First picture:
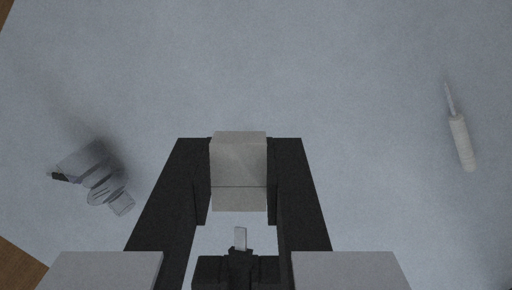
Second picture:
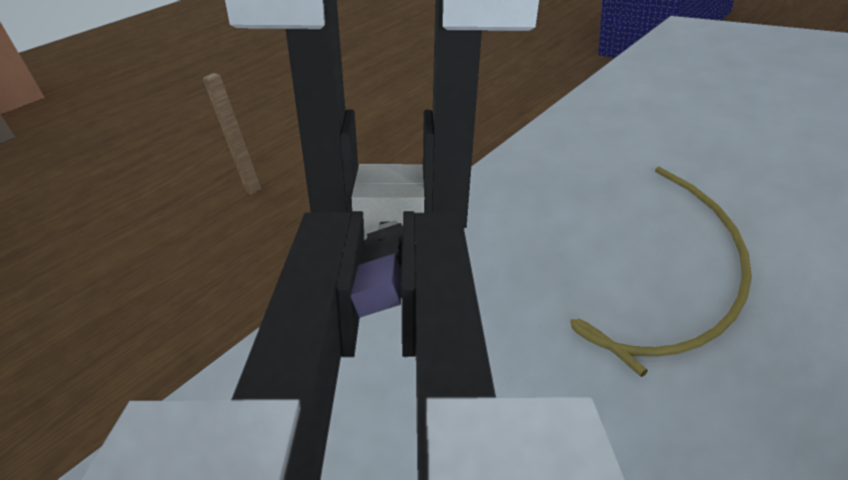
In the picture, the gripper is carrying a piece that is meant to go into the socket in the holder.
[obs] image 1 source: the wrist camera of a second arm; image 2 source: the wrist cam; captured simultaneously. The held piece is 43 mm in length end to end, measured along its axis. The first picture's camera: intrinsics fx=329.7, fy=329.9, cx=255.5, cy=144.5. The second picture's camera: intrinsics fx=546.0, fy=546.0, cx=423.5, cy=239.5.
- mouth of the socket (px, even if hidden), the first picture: x=240, y=201
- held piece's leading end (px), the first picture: x=240, y=227
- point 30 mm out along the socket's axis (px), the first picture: x=241, y=272
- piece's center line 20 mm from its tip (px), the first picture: x=240, y=281
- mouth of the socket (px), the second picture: x=388, y=225
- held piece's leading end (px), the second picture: x=388, y=225
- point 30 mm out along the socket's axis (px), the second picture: x=383, y=291
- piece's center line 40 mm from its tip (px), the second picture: x=376, y=293
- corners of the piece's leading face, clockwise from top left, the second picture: x=378, y=225, x=396, y=219, x=397, y=224, x=380, y=230
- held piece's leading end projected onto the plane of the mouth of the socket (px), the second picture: x=389, y=210
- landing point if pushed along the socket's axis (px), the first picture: x=240, y=207
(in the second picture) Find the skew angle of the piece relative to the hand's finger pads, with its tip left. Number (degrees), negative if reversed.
-1
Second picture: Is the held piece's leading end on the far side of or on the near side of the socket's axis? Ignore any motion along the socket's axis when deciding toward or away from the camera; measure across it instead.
near side
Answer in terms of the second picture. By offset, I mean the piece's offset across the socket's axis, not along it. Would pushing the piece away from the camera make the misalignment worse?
No
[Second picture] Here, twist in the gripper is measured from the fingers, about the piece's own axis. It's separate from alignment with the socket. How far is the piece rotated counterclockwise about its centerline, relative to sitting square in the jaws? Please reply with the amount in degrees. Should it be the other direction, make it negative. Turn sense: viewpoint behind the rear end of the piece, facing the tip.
19
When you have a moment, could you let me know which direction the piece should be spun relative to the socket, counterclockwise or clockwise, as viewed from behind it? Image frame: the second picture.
Clockwise
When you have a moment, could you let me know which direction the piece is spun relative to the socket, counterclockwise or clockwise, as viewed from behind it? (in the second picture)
Counterclockwise
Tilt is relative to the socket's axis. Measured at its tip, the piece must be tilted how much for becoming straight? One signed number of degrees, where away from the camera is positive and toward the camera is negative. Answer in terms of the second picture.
-10°
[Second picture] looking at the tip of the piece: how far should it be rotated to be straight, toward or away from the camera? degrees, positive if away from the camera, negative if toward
-10°
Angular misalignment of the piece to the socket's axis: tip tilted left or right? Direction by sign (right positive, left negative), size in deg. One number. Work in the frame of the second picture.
1
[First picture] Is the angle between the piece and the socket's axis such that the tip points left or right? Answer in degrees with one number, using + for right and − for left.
1
